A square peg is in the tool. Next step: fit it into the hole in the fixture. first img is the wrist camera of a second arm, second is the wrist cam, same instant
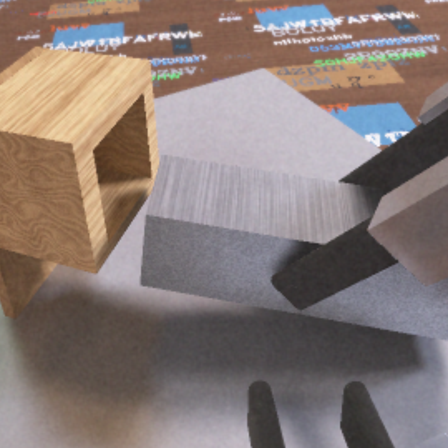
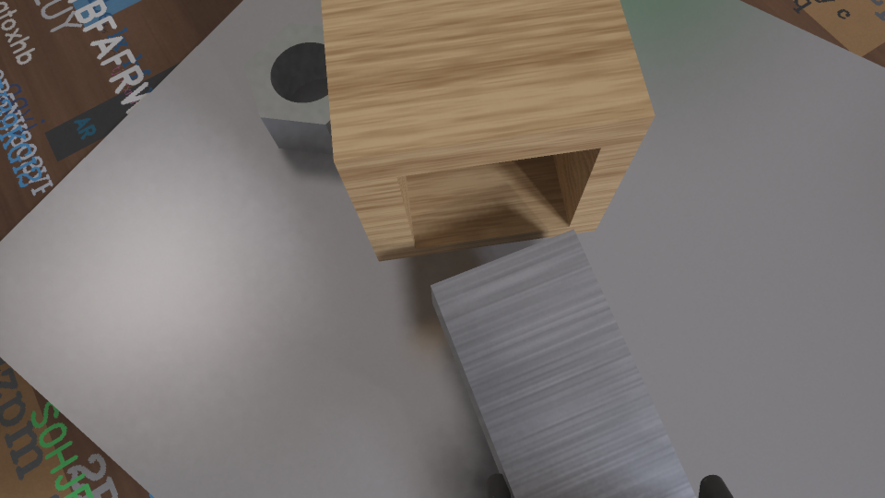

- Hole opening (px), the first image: (126, 166)
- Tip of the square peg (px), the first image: (150, 218)
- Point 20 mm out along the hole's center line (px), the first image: (178, 176)
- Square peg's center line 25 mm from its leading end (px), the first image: (218, 230)
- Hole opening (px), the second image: (495, 205)
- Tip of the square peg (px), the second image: (495, 270)
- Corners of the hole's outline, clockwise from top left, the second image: (396, 177), (601, 147), (569, 226), (415, 248)
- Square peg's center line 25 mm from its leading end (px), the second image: (535, 365)
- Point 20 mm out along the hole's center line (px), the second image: (511, 292)
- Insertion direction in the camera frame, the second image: [-0.13, -0.93, 0.35]
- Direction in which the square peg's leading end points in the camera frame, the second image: [-0.37, -0.91, 0.19]
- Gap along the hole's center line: 8 mm
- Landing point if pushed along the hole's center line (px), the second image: (490, 241)
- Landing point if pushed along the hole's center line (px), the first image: (132, 214)

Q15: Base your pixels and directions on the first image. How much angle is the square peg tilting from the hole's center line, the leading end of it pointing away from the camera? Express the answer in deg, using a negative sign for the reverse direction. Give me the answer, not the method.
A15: -16.2

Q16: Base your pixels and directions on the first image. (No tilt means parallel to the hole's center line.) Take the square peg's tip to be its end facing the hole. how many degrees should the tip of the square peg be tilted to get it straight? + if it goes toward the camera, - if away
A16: -16.2°

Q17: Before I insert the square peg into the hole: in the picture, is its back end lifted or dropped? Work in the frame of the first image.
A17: Lifted

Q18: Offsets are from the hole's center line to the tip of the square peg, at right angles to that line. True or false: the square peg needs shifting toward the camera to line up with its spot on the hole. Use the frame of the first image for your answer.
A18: True

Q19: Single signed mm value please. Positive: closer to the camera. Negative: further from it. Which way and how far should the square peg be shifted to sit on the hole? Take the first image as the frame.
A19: 14
